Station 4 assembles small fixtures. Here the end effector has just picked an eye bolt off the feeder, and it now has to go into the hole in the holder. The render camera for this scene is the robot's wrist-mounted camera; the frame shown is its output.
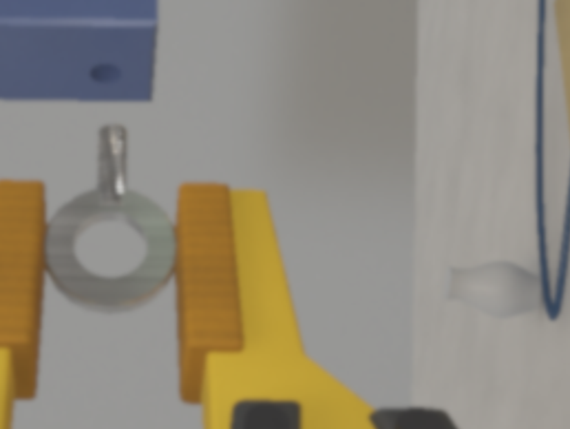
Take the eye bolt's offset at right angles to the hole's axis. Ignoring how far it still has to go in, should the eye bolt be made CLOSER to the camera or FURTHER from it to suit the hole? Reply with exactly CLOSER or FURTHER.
CLOSER

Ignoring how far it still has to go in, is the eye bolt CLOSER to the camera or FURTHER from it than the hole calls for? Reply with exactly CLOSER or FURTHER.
FURTHER

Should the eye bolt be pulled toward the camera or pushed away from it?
pulled

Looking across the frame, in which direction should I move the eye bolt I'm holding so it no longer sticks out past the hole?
To the left.

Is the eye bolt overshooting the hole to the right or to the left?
right

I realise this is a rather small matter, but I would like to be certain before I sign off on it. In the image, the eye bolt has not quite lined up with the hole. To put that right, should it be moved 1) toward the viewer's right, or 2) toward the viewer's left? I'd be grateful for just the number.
2
